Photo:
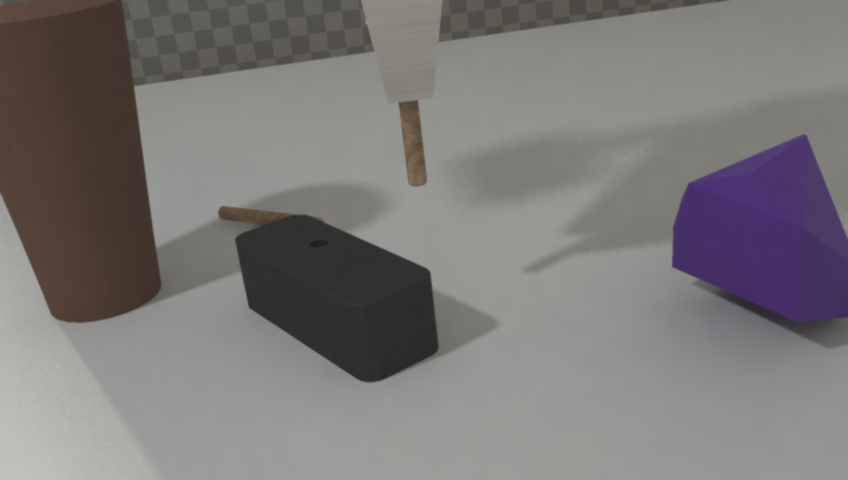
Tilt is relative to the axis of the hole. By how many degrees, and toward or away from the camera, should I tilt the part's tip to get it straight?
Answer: 6 degrees, away from the camera.
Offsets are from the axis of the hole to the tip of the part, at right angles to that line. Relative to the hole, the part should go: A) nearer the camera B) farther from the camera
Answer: B
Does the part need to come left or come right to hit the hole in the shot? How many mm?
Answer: Left, 33 mm
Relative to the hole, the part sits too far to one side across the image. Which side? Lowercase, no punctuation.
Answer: right
